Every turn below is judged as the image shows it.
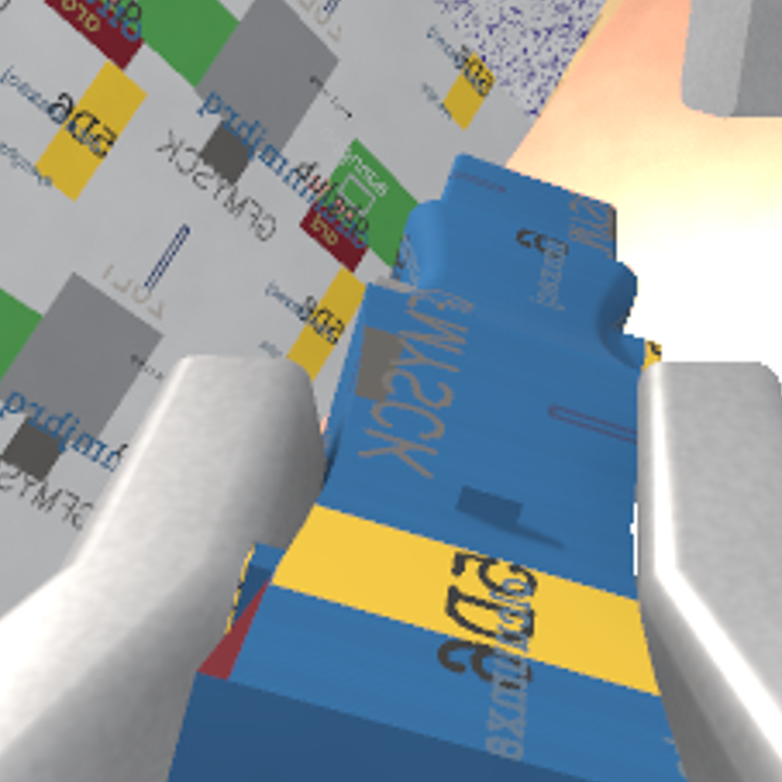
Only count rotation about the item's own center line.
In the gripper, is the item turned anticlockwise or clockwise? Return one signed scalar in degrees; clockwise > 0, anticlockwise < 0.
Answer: +20
